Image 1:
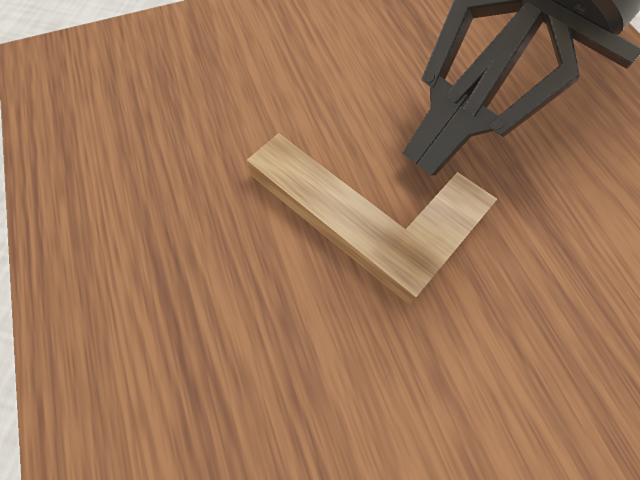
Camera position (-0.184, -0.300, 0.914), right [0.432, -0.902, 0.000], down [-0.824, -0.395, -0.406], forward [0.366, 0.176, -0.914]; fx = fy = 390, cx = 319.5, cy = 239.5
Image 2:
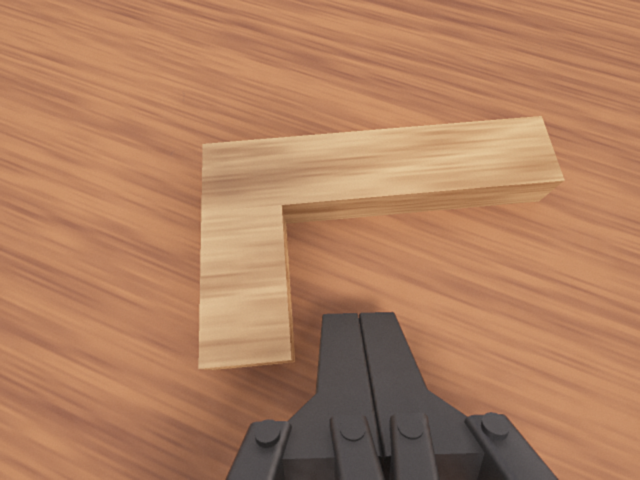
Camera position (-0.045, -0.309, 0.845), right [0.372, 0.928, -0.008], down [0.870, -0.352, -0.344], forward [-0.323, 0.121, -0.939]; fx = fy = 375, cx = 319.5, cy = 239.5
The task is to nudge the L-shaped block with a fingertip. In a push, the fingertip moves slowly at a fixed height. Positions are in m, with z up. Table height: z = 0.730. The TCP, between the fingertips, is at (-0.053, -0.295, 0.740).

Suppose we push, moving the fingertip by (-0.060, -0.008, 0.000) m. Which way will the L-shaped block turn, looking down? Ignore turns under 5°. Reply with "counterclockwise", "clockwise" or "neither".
clockwise

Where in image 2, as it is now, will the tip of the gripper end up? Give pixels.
(260, 163)
